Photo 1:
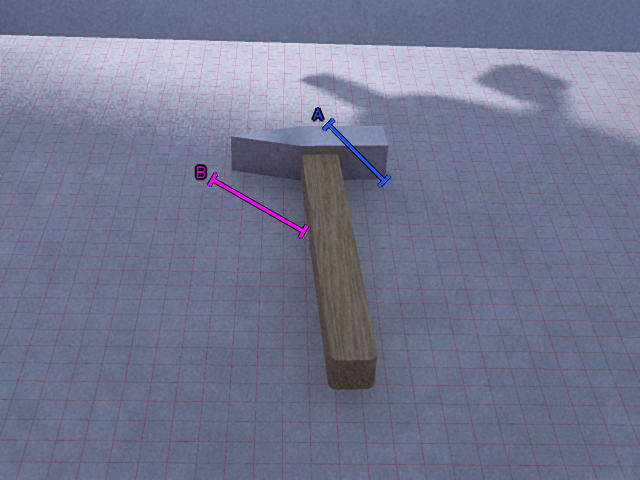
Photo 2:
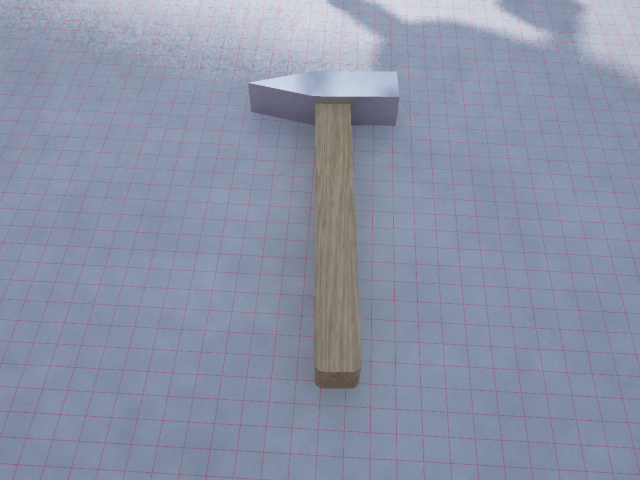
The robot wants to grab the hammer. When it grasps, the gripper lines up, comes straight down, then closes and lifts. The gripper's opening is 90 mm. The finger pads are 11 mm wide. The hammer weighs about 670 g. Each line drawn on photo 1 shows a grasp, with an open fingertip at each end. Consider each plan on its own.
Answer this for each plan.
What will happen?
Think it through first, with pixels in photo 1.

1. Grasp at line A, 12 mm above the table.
Open fingertips: (328, 124) and (384, 180)
Way in: clear.
The fingers overlap it by 17 mm from their tips.
Width at the pads: 33 mm
Once gripped, the pads press on it about 15° from head-on.
Weight: about 670 g
Center of mass: (324, 163), 31 mm horizontally from the middle of where it's gripped
That's more twist than the pads can resist.
Answer: It swings in the fingers, since they grip too far from its center of mass.

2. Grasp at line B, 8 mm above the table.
Open fingertips: (212, 179) and (303, 231)
Way in: a finger hits the hammer at (310, 211).
Answer: A finger hits the hammer on the way in.
